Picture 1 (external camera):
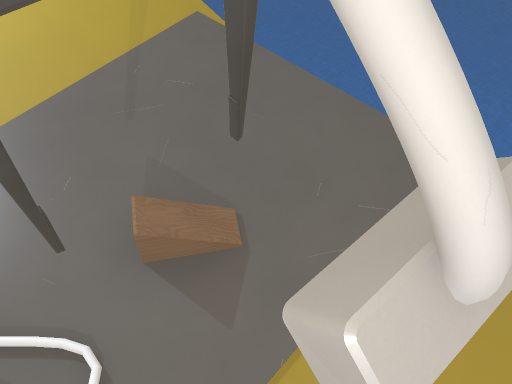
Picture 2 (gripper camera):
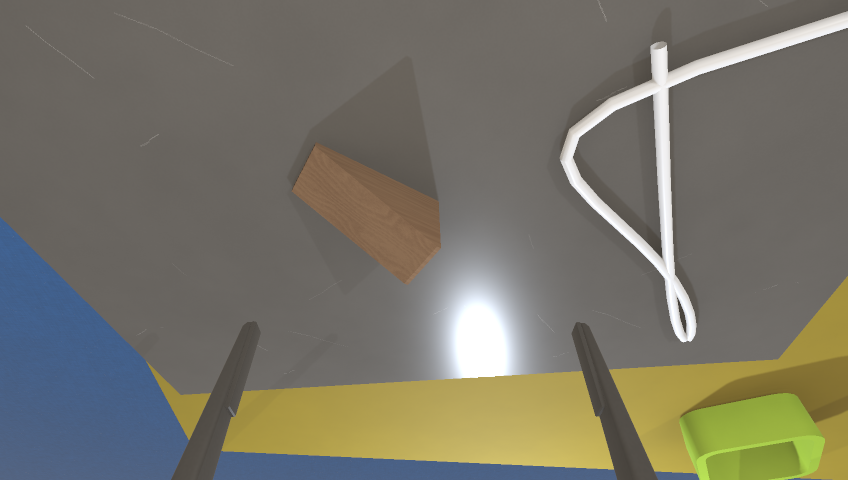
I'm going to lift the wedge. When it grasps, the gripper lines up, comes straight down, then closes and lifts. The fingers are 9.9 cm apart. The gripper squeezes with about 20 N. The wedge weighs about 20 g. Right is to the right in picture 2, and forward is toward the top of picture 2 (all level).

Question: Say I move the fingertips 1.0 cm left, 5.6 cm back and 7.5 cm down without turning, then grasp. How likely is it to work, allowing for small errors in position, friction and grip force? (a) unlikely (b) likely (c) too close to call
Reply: a

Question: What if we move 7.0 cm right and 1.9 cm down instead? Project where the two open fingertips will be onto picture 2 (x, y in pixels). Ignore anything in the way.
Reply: (476, 278) and (759, 279)

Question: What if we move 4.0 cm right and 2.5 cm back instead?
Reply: (390, 367) and (668, 367)
